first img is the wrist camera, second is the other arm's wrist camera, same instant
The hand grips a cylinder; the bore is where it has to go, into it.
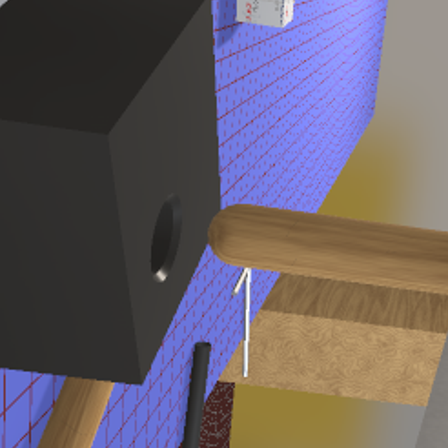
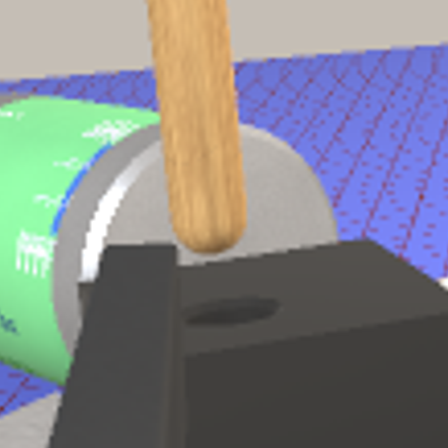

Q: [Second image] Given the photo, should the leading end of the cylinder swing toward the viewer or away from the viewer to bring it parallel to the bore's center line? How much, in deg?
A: 0°

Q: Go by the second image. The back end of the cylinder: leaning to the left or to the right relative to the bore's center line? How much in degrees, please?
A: 0°

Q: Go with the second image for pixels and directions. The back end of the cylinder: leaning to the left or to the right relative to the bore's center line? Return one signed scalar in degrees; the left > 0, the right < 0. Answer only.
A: 0

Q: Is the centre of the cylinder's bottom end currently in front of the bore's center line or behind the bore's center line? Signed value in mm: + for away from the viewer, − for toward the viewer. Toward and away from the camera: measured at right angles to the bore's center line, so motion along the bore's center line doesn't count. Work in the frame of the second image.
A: 3.9

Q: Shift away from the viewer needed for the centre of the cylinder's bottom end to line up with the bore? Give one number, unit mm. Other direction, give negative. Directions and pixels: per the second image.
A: -3.9
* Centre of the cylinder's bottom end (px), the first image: [209, 230]
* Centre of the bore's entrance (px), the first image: [167, 237]
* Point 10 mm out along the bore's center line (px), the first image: [217, 244]
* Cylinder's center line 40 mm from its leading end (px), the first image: [411, 258]
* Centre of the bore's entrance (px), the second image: [228, 311]
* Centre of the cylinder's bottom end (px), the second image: [212, 253]
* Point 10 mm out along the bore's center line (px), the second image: [222, 250]
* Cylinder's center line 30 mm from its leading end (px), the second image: [193, 67]
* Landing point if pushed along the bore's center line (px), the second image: [218, 306]
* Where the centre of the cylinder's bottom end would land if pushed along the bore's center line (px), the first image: [164, 224]

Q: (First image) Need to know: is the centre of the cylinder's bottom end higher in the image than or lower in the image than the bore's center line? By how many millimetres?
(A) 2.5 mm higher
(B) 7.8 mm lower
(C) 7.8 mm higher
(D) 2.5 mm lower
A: A

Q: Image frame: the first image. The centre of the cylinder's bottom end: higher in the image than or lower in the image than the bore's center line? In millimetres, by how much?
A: Higher, 2.5 mm
